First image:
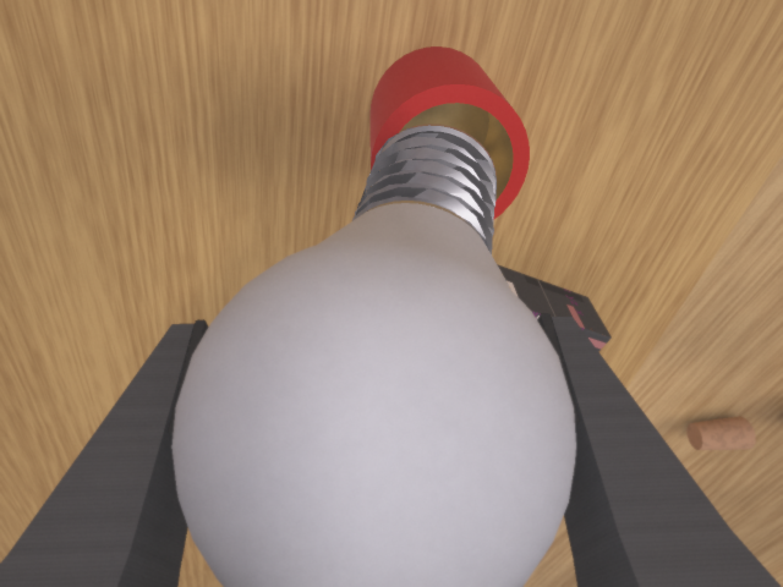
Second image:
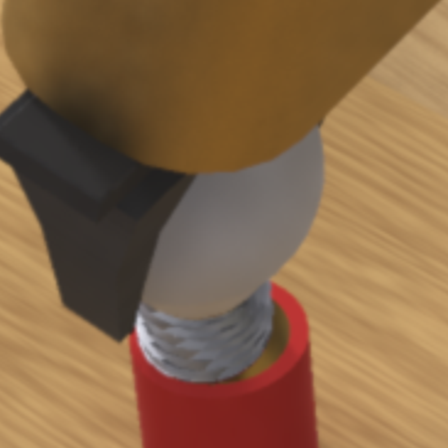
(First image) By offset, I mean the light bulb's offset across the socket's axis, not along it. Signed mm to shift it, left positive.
-3.6 mm
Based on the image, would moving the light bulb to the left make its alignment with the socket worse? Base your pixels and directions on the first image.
Yes
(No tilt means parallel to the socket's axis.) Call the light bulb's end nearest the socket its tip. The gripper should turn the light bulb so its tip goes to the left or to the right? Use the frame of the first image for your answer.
So the tip goes to the left.
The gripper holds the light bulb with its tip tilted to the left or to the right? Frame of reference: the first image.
The tip is tilted to the right.
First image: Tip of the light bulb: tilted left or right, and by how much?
Right by 16°
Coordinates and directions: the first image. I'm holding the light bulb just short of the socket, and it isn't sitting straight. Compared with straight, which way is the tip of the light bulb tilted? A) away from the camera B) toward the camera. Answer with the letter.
B
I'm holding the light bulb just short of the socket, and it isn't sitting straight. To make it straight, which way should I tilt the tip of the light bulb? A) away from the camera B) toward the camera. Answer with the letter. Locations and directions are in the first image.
A
